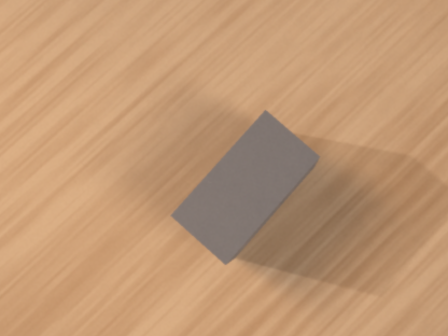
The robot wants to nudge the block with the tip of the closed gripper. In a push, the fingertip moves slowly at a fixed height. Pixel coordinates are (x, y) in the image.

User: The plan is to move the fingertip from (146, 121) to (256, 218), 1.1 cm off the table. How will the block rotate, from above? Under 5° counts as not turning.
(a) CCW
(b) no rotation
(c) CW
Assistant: a
